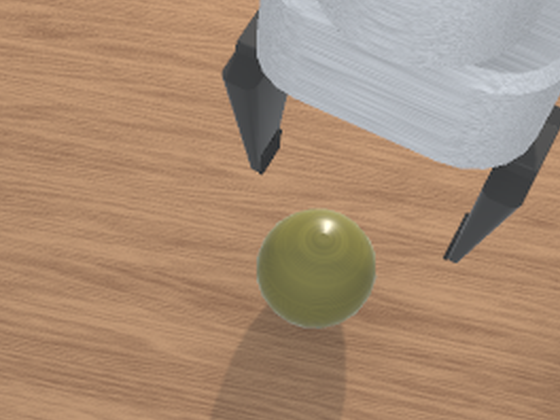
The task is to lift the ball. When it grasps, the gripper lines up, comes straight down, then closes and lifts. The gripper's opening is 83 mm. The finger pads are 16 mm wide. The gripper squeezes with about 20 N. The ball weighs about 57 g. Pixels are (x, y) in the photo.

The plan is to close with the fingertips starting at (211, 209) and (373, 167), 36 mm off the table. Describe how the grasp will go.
The fingers miss it, and close on air.
